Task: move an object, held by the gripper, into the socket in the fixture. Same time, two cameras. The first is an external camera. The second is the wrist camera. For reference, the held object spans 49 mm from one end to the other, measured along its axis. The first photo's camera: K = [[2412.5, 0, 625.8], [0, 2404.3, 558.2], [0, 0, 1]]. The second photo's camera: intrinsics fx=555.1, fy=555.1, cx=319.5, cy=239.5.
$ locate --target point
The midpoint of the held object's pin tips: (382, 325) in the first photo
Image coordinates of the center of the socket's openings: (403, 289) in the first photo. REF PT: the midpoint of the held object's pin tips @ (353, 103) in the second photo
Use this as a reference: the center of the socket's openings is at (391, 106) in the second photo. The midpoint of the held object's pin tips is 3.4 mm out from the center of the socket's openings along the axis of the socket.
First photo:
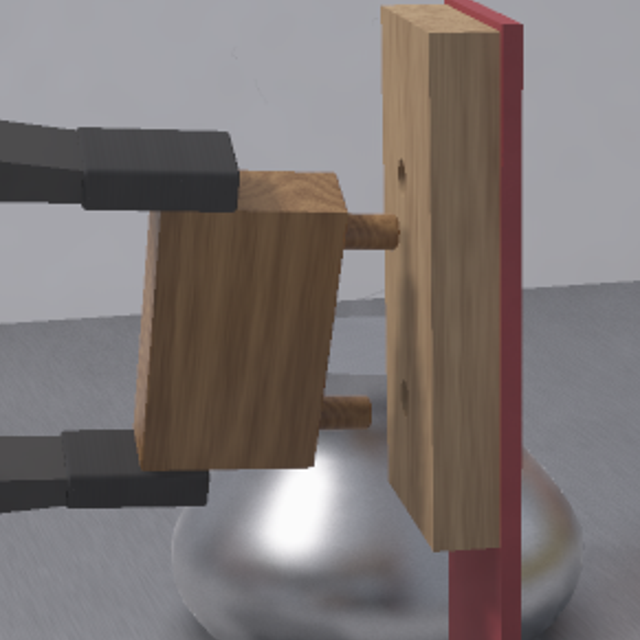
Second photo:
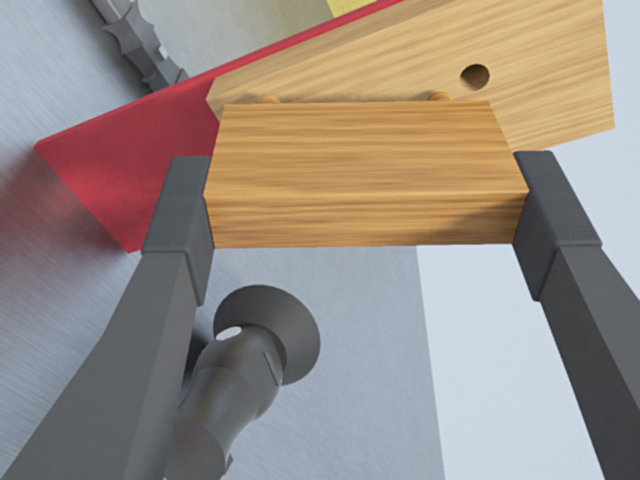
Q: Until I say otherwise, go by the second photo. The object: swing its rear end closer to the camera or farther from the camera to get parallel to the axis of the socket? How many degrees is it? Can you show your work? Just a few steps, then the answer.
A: Leading end at (353, 103)
30 mm back along its center line: (359, 167)
If it were straight, that would be at (350, 166)
The difference has a component of 1.6 px farther from the camera
At about 3.51 px/mm, that's 1.6 / 3.51 = 0.5 mm
Its rear end leans asin(0.5 / 30) = 1° that way, so its leading end points closer to the camera
Final answer: 1° closer

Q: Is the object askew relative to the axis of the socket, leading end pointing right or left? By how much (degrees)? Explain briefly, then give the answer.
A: Leading end at (353, 103)
30 mm back along its center line: (359, 167)
If it were straight, that would be at (350, 166)
The difference has a component of 8.7 px right
At about 4.25 px/mm, that's 8.7 / 4.25 = 2.0 mm
Its rear end leans asin(2.0 / 30) = 4° that way, so its leading end points left
Final answer: 4° left

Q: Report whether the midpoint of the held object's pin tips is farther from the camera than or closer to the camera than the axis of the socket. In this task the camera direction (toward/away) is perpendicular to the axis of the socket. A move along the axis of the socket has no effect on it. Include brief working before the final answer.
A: The second photo: leading end at (353, 103), socket at (391, 106)
The first photo: leading end at (382, 325), socket at (403, 289)
Let g be the gap along the axis, d the offset away from the second photo's camera, and s the offset to the right in the second photo
s ≈ -10.6 mm
In the second photo it looks -1.7 mm out along the axis: 0.48 g + 0.87 d + 0.06 s = -1.7
In the first photo it looks 4.9 mm out along the axis: 0.98 g - 0.15 d - 0.1 s = 4.9
Solving: g = 3.4 mm, d = -3.1 mm
Final answer: closer

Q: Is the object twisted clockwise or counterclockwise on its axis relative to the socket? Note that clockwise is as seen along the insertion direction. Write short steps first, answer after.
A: Across its leading end, its midline runs from (254, 105) to (451, 102)
Matched to the socket, that would run from (265, 137) to (449, 66)
So it's rolled about 23° clockwise
Final answer: clockwise

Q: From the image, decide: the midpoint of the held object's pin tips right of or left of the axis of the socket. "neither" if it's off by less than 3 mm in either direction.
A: left
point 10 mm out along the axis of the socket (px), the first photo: (355, 291)
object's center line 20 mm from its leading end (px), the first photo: (288, 324)
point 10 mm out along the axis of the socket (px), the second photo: (392, 125)
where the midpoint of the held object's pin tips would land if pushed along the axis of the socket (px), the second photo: (353, 97)
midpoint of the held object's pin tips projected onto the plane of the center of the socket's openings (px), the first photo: (398, 324)

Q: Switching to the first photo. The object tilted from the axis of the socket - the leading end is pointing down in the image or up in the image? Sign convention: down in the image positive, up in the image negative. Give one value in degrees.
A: +3

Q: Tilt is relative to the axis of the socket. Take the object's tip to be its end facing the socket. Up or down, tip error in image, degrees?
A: Down 3°
